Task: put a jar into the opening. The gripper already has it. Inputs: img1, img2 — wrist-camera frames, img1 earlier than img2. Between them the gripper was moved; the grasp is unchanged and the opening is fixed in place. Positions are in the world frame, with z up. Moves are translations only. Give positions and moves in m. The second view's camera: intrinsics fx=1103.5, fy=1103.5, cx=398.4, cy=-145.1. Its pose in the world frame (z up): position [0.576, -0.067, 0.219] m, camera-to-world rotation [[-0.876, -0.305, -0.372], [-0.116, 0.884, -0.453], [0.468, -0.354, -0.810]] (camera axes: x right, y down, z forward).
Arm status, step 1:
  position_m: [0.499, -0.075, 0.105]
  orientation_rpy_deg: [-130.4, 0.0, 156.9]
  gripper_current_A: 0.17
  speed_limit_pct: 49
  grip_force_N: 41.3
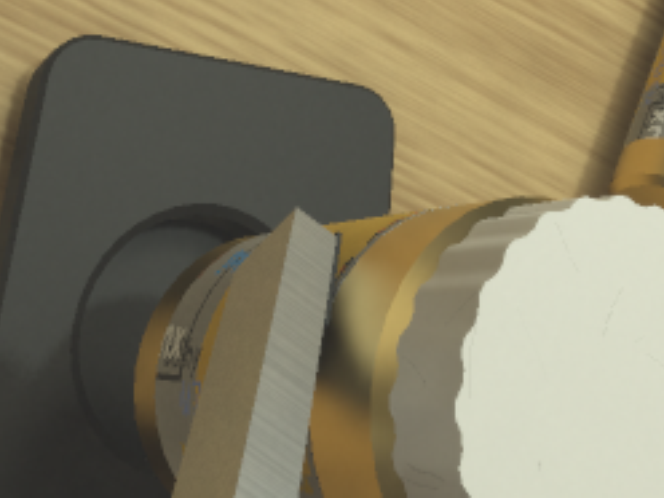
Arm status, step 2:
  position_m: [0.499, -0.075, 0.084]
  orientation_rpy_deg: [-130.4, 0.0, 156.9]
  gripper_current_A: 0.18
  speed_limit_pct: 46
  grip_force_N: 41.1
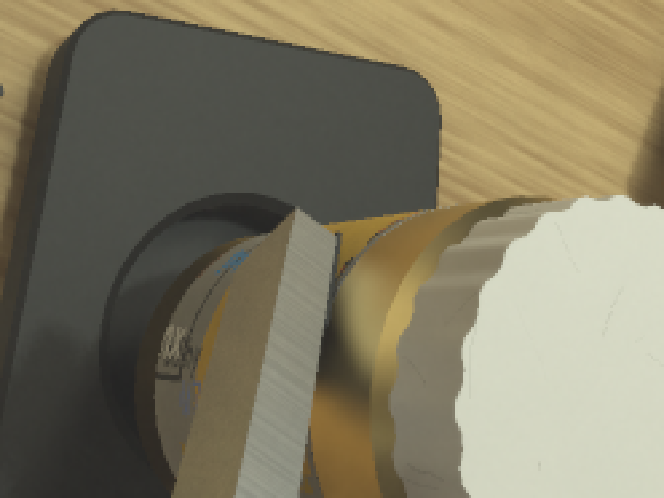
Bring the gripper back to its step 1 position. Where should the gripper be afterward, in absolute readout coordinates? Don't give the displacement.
[0.499, -0.075, 0.105]

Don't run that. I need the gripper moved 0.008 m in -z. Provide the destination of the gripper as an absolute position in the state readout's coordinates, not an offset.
[0.499, -0.075, 0.076]
